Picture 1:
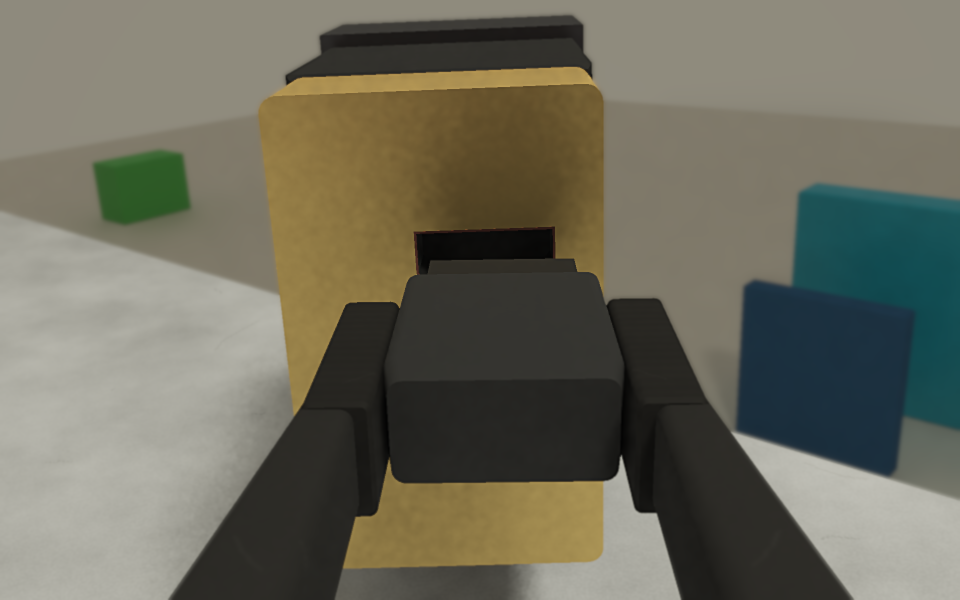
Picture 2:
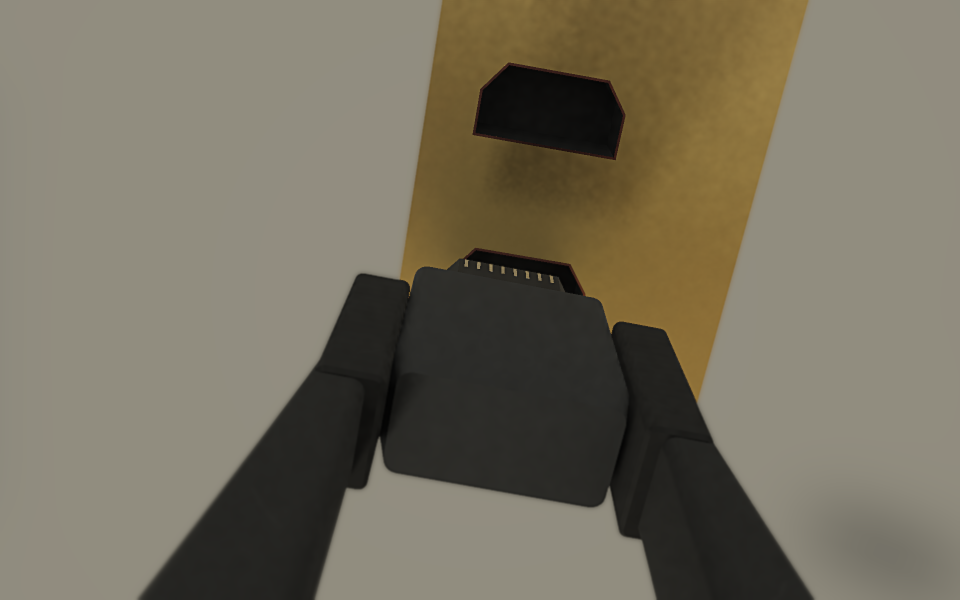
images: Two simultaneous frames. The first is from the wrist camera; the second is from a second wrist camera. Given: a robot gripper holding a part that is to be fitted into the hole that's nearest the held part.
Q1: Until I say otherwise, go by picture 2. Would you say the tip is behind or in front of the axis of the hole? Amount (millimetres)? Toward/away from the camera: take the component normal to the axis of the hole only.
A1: 2.1 mm in front
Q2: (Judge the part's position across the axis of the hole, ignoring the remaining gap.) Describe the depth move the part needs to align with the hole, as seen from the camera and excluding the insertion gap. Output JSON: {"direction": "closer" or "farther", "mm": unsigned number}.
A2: {"direction": "farther", "mm": 2.1}
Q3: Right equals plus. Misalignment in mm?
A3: -2.4 mm
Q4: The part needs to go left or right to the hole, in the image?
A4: Right
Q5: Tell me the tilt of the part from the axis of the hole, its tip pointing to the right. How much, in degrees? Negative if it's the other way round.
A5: 0
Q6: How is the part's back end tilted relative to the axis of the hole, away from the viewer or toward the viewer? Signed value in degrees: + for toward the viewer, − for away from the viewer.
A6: 0
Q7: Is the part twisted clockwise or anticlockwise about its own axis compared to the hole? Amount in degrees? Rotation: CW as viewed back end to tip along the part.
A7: 1° clockwise
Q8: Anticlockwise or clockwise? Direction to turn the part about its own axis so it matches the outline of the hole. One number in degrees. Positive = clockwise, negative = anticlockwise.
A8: -1
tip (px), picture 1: (502,292)
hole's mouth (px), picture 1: (485,264)
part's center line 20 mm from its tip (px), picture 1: (503,339)
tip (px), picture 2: (501,299)
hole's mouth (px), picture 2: (516,289)
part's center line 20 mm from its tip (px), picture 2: (502,348)
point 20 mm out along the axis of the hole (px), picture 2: (518,332)
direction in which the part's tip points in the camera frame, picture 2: [0.01, -0.34, 0.94]
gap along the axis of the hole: 10.7 mm
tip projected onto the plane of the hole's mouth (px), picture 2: (501,278)
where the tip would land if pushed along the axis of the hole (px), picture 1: (502,271)
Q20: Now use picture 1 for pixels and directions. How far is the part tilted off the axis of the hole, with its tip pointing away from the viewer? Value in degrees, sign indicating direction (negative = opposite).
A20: 0
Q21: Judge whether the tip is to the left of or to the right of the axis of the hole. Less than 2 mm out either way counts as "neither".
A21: right
